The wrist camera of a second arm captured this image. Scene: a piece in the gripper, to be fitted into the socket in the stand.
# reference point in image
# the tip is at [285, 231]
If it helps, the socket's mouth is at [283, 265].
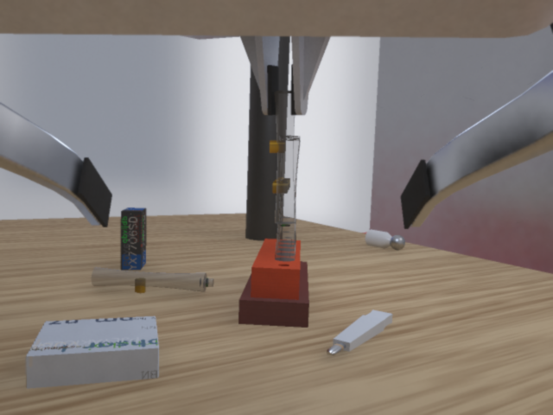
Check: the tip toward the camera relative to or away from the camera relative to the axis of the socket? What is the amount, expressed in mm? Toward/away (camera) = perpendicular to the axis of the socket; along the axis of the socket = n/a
Unclear from this view: somewhere between 6.0 mm toward and 5.0 mm away. I'd look again from closer, or from another side.
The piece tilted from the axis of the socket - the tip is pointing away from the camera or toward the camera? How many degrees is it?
Toward, 1°
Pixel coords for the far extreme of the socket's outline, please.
[283, 263]
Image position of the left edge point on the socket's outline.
[278, 264]
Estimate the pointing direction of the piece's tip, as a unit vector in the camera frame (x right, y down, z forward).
[0.00, 1.00, 0.08]
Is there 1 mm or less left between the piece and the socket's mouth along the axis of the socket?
No
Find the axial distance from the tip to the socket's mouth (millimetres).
18.1 mm
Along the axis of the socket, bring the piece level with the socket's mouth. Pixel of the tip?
[284, 263]
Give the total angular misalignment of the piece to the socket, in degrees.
2°
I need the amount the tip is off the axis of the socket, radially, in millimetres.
3.4 mm
